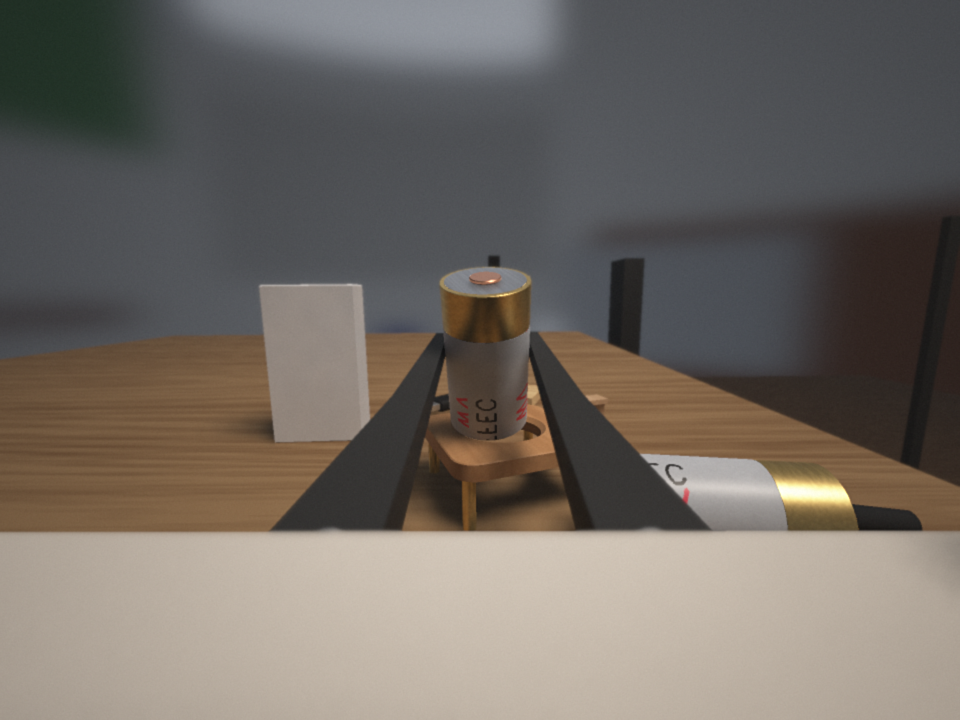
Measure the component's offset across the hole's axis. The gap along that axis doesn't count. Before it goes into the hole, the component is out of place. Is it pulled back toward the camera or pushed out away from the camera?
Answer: Pulled back
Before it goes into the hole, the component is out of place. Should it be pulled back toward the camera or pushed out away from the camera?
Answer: Pushed out
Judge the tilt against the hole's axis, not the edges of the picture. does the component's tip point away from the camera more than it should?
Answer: yes
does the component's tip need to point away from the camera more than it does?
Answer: no
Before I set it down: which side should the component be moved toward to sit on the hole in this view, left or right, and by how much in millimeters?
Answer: Right, 5.6 millimeters
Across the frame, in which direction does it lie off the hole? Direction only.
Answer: left
